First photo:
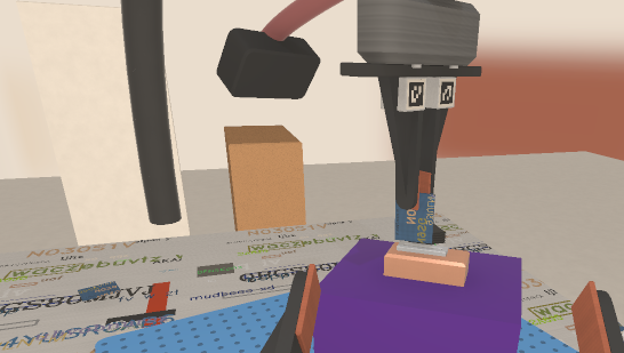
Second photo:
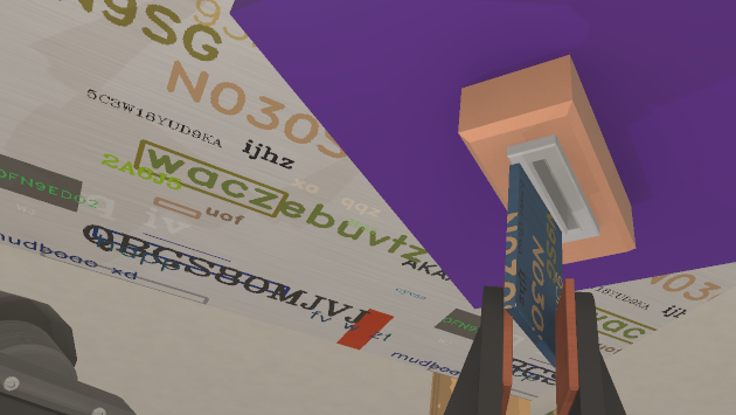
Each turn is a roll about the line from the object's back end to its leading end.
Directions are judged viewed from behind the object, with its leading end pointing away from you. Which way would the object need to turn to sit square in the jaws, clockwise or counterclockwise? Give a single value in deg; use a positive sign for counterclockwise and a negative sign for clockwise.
-28
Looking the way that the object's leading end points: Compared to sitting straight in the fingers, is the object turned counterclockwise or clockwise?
counterclockwise
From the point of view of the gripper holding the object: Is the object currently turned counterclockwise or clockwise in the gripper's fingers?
counterclockwise
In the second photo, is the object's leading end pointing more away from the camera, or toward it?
away
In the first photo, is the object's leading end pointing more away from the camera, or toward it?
away
